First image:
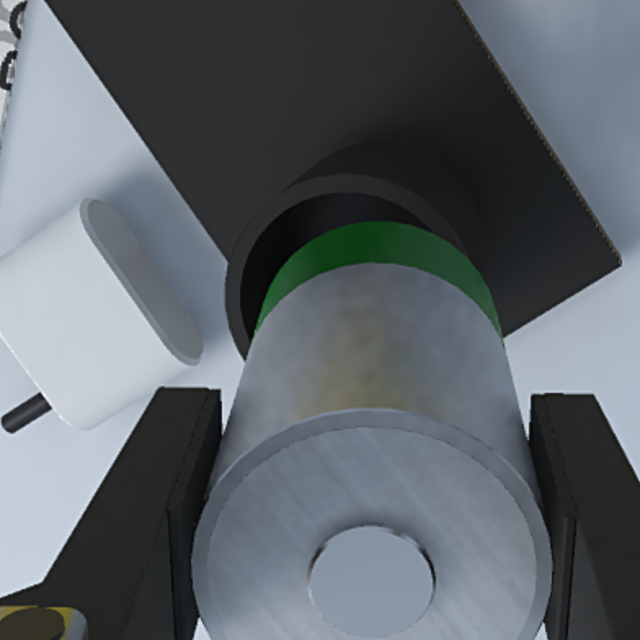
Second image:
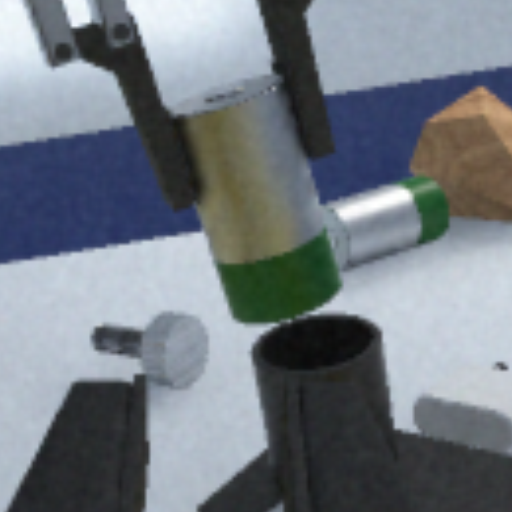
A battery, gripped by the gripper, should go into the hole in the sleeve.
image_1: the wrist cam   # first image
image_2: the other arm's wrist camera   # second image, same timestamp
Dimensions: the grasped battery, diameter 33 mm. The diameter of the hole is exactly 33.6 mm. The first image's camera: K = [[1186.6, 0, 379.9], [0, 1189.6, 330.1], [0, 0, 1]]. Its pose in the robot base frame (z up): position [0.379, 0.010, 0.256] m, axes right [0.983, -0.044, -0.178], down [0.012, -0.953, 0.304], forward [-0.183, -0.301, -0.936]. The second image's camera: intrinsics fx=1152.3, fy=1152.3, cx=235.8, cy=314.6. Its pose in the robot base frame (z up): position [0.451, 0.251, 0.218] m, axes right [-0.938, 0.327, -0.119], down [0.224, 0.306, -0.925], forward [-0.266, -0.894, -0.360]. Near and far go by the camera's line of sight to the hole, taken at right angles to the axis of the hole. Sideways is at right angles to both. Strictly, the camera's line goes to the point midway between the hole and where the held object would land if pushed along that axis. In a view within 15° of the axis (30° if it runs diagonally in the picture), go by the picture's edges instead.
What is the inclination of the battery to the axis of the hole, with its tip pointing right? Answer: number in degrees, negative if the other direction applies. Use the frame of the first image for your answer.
-8
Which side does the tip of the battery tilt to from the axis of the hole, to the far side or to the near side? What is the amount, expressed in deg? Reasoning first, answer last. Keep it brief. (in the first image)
Tip at (378, 336)
50 mm back along its center line: (373, 516)
If it were straight, that would be at (321, 473)
The difference has a component of 17.5 px to the far side
At about 9.38 px/mm, that's 17.5 / 9.38 = 1.9 mm
Its rear end leans asin(1.9 / 50) = 2° that way, so its tip points to the near side
=> Near side, 2 deg
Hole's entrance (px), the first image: (348, 302)
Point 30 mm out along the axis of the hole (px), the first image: (316, 359)
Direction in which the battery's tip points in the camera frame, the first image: [0.01, -0.35, 0.94]
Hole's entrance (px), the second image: (315, 342)
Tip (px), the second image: (286, 299)
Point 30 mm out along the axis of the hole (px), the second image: (300, 247)
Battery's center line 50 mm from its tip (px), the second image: (235, 133)
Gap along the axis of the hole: 15.5 mm
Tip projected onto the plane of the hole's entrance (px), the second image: (294, 347)
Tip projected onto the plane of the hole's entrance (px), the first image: (390, 308)
